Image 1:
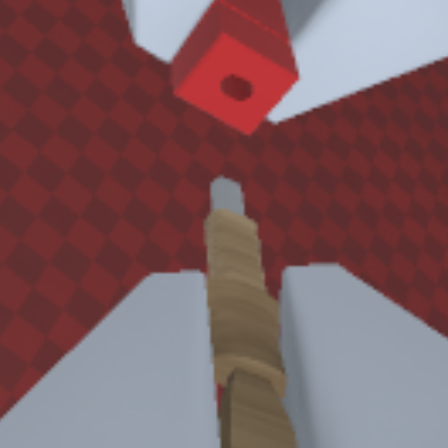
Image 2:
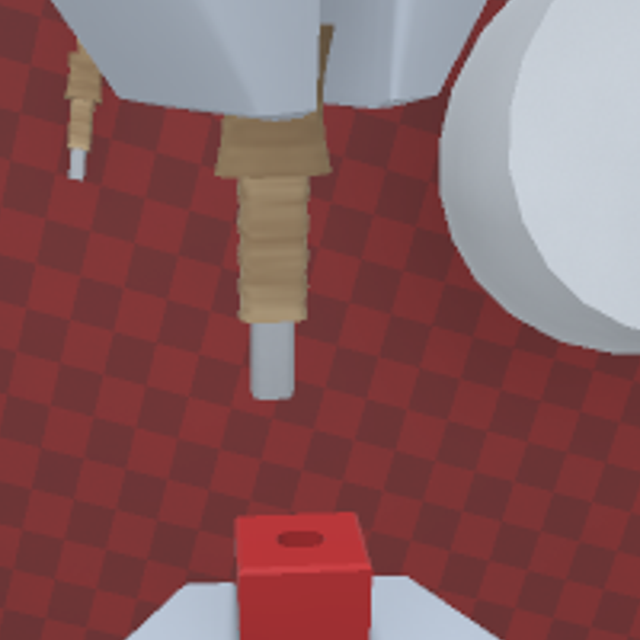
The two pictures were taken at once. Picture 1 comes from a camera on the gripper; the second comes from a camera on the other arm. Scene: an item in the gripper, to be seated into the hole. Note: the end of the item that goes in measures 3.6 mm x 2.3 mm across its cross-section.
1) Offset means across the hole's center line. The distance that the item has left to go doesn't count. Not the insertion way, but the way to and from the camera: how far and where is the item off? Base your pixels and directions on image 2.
5.9 mm too far from the camera
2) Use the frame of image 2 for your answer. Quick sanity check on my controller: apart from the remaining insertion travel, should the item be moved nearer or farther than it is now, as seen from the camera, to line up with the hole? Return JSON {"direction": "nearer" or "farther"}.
{"direction": "nearer"}
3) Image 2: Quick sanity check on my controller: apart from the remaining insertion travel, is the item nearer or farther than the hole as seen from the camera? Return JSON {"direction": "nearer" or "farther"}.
{"direction": "farther"}
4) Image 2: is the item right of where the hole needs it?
no
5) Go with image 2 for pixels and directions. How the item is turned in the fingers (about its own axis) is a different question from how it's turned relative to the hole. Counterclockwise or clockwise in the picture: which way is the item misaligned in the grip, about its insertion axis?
clockwise
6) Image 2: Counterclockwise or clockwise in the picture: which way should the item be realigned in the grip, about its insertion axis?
counterclockwise
